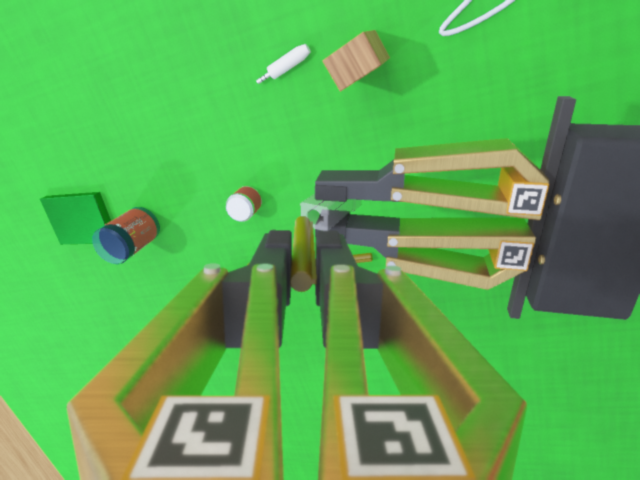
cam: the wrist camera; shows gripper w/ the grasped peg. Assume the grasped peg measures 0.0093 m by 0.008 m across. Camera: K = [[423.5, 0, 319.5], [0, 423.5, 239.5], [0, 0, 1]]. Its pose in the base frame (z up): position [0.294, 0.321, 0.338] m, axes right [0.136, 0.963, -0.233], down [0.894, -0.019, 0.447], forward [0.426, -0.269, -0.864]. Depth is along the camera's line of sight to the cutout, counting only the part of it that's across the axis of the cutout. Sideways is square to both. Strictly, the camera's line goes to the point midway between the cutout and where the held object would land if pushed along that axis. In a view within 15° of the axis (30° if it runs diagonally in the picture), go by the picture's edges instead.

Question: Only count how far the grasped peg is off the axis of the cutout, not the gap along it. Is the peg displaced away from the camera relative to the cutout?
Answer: No
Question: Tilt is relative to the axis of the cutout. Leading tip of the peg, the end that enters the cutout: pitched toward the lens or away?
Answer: Away
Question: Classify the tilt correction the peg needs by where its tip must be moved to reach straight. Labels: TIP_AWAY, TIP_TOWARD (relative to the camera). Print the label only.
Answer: TIP_TOWARD
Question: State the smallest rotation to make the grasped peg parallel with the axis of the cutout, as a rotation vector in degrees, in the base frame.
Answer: [30, 5, 3]
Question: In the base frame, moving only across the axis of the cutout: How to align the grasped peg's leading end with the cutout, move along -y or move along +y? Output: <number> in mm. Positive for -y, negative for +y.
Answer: +0.8
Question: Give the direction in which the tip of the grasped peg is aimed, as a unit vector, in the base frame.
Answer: [0.13, -0.28, -0.95]
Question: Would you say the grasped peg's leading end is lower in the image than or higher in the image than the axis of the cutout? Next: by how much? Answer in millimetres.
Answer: 1.2 mm higher
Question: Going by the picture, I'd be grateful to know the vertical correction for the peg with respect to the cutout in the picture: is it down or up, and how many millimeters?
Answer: Down, 1.2 mm
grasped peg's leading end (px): (302, 223)
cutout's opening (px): (314, 217)
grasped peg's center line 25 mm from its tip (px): (302, 237)
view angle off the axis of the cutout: 36°
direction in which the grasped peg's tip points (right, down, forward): [-0.03, -0.31, 0.95]
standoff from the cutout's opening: 13.6 mm
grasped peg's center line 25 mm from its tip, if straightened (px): (276, 242)
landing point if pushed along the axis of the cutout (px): (314, 213)
